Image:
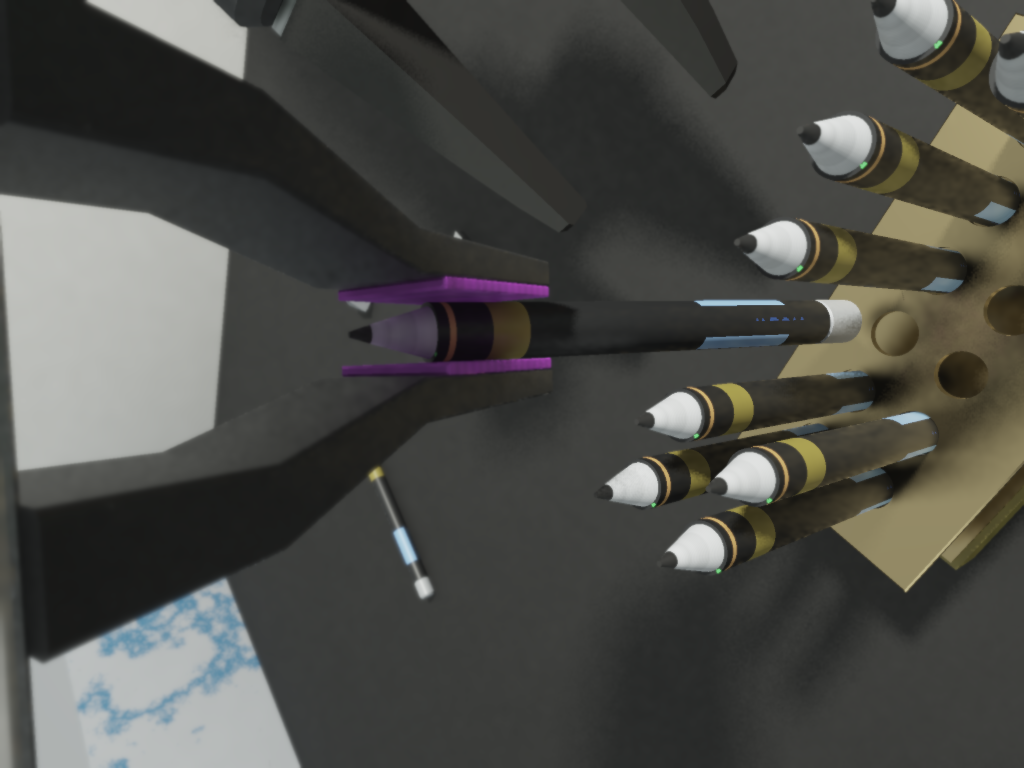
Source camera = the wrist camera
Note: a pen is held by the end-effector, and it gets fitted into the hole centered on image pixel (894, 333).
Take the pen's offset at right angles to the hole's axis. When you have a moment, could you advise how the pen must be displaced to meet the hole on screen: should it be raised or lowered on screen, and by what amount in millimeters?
Lowered, 3.1 mm
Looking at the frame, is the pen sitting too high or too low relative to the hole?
Too high
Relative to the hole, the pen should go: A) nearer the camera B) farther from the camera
A
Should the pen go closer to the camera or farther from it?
Closer
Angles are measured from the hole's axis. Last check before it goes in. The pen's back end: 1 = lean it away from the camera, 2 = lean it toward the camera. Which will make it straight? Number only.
2
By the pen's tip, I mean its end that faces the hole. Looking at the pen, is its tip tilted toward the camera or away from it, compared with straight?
toward
